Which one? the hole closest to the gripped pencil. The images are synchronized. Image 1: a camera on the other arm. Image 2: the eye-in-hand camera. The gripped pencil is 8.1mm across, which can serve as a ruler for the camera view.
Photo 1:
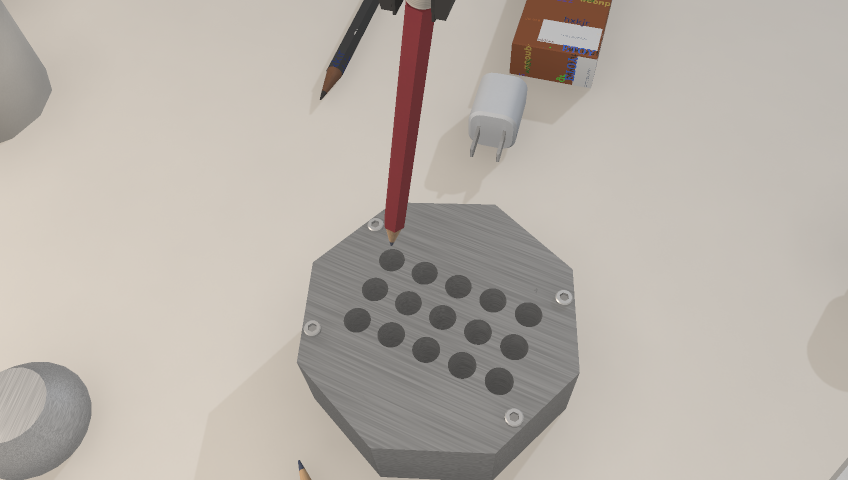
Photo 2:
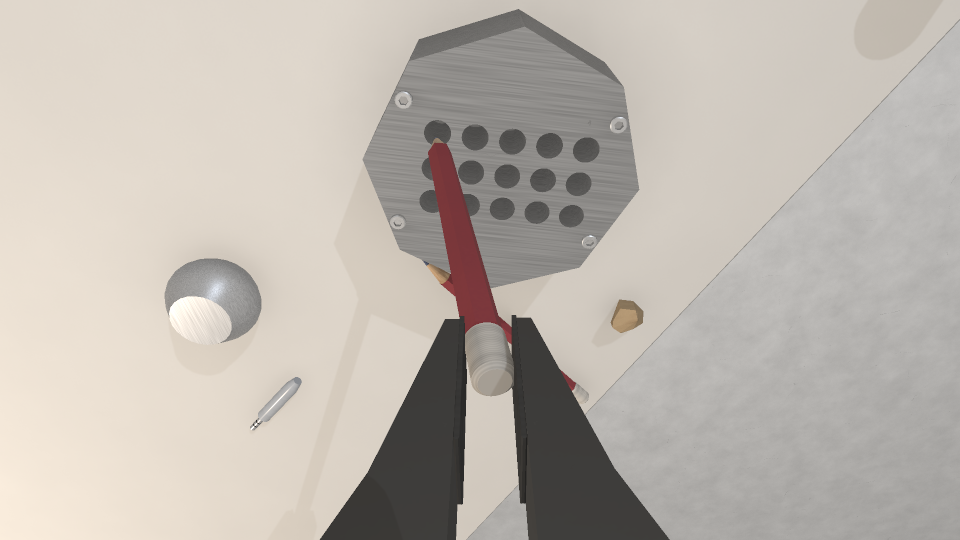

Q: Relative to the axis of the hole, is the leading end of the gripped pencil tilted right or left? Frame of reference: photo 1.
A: Left

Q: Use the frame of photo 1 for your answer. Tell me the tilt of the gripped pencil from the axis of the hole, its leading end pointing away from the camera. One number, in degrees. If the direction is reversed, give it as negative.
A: +2.9

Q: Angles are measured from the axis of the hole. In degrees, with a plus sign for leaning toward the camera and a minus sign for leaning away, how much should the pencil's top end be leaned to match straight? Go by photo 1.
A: -2.9°

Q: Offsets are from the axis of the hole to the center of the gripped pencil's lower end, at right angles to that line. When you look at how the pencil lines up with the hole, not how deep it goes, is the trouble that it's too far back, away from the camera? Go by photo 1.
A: Yes

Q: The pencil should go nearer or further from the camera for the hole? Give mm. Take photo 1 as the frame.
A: Nearer, 1.2 mm.
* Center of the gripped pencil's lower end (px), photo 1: (391, 245)
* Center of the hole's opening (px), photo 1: (391, 260)
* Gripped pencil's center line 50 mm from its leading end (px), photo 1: (400, 167)
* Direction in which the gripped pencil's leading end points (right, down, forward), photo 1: [-0.10, 0.52, 0.85]
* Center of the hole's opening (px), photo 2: (437, 133)
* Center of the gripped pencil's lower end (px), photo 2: (436, 137)
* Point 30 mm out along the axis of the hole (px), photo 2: (432, 163)
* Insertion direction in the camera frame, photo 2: [0.00, -0.53, 0.84]
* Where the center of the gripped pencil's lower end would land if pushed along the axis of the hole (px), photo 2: (437, 129)
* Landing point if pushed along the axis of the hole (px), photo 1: (393, 257)

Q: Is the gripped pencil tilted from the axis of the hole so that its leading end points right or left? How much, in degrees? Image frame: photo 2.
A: Left, 7.7°
